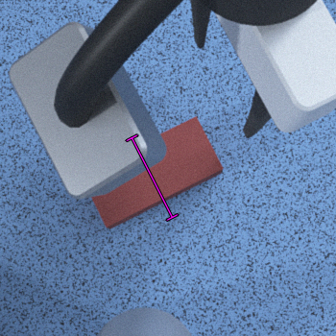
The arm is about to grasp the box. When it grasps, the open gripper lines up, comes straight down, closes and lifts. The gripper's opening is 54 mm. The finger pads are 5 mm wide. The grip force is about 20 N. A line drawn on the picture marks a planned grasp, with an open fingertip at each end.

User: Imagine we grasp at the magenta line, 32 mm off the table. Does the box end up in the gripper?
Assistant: No.
